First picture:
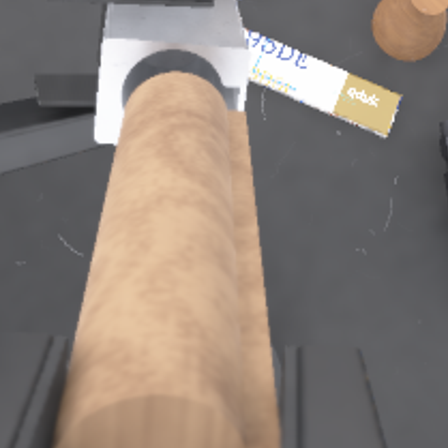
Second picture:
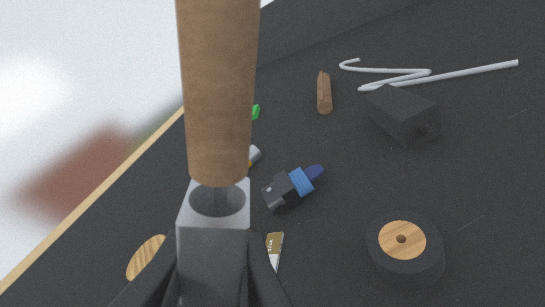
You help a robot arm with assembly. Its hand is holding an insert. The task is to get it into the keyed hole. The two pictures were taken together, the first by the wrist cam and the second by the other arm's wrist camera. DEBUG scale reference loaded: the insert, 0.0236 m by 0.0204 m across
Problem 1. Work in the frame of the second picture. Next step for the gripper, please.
Tilt the insert's rear end 2° right and 3° to the far side, pivoting on its tip. Turn it 2° clockwise, as seen from its rear end. Then push it straight in.
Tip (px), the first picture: (176, 120)
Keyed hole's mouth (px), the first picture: (173, 95)
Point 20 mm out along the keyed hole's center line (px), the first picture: (175, 136)
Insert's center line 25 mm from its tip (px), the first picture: (172, 174)
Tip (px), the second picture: (219, 168)
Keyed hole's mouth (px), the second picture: (218, 197)
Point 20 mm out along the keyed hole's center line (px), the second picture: (220, 150)
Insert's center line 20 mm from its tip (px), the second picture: (219, 115)
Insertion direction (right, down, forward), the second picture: [-0.15, 0.87, 0.46]
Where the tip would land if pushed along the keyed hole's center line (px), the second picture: (217, 196)
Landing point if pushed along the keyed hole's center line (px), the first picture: (174, 95)
